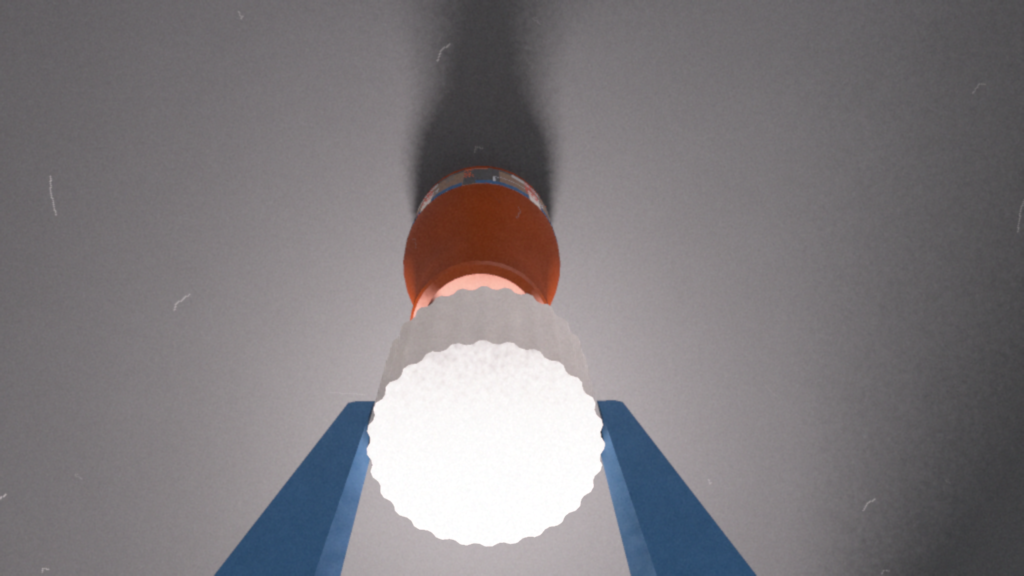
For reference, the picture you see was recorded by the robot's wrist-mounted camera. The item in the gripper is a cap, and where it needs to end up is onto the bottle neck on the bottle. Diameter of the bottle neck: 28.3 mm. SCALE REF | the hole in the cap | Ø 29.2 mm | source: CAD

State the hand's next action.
Swing the cap's rear end 3 degrees towards the camera, pivoting on its leading end. Shift the cap 1.1 mm left and 1.1 mm away from the camera. Then push it straight on.
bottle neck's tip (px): (480, 330)
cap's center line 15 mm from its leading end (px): (486, 427)
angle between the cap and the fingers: 3 degrees
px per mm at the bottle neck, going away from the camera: 4.7
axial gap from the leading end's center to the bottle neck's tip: 26.9 mm
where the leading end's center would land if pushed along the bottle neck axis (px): (486, 325)
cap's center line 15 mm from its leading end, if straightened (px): (486, 422)
